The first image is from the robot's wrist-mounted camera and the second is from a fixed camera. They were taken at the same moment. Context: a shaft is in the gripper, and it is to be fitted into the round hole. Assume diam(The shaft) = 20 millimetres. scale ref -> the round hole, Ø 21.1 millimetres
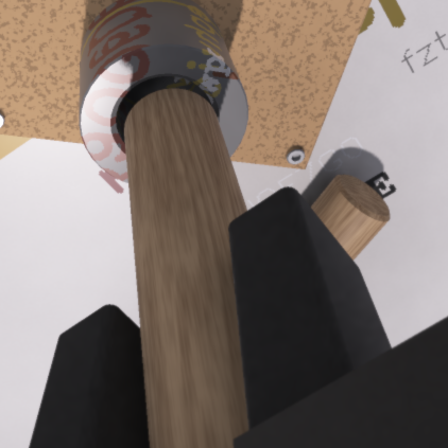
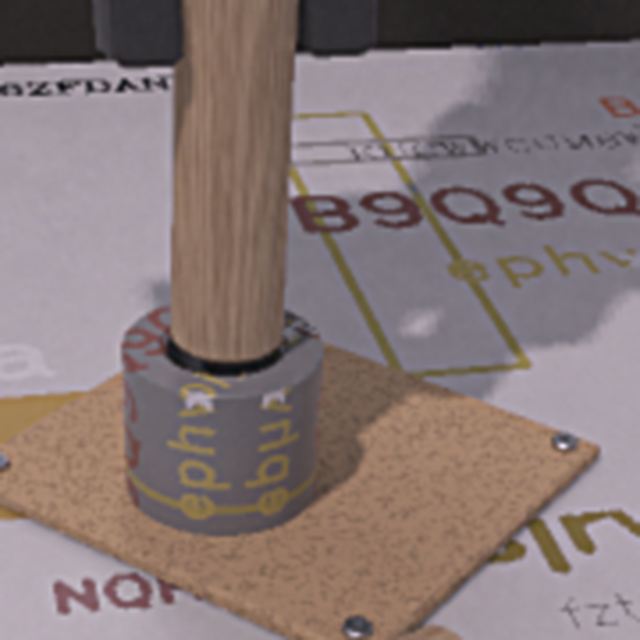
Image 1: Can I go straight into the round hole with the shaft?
No. Move the shaft 0.9 mm left and 0.6 mm closer to the camera. Then slide it straight in.
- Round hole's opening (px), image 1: (165, 122)
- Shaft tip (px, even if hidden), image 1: (171, 127)
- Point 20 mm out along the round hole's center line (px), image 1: (176, 177)
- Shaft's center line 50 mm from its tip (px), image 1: (205, 297)
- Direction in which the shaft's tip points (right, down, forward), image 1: [-0.16, -0.51, 0.84]
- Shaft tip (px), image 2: (227, 338)
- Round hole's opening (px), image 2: (223, 344)
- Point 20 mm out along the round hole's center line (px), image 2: (224, 241)
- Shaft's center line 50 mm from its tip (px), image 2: (233, 61)
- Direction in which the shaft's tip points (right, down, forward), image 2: [-0.05, 0.81, 0.58]
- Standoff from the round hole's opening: 1.5 mm
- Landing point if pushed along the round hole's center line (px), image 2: (227, 346)
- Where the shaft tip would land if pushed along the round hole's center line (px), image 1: (170, 123)

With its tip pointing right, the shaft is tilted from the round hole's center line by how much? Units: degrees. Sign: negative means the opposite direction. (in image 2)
0

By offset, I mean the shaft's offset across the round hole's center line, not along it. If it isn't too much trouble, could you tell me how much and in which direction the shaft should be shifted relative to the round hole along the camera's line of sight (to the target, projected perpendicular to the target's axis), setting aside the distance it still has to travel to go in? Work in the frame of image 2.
0.8 mm away from the camera
